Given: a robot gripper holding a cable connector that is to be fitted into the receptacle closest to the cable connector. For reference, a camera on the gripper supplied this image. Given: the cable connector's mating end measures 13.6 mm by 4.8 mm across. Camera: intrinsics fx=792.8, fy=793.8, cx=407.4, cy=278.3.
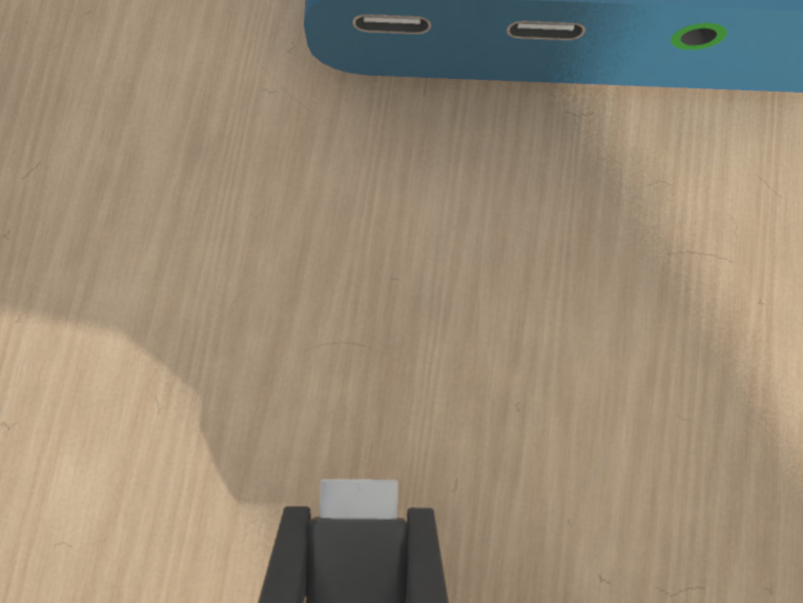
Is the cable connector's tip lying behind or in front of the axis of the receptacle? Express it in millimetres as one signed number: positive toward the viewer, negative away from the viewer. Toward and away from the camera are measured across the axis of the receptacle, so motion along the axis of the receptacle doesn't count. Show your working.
Tip at [359, 479], receptacle at [391, 24]
Gap along the axis ≈ 86.4 mm
Pushed straight in, it lands at [377, 32]
Its miss has a component of 9.0 px away from the viewer
Scale that way ≈ 2.63 px/mm
Offset = 9.0 / 2.63 = 3.4 mm
Final answer: -3.4
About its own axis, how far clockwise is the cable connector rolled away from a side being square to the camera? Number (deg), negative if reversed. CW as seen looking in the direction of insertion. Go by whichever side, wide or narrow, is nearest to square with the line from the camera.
-2
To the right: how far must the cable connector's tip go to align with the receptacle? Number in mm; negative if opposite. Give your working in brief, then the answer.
Tip at [359, 479], receptacle at [391, 24]
Gap along the axis ≈ 86.4 mm
Pushed straight in, it lands at [377, 32]
Its miss has a component of 14.3 px to the left
Scale that way ≈ 5.08 px/mm
Offset = 14.3 / 5.08 = 2.8 mm
Final answer: +2.8
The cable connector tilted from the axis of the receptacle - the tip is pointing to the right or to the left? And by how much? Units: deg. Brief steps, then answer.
Tip at [359, 479]
10 mm back along its center line: [357, 539]
If it were straight, that would be at [356, 539]
The difference has a component of 0.9 px to the right
At about 5.77 px/mm, that's 0.9 / 5.77 = 0.2 mm
Its tail end leans asin(0.2 / 10) = 1° that way, so its tip points to the left
Final answer: left, 1°
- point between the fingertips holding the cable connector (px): [358, 526]
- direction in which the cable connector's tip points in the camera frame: [0.01, -0.98, 0.21]
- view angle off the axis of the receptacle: 60°
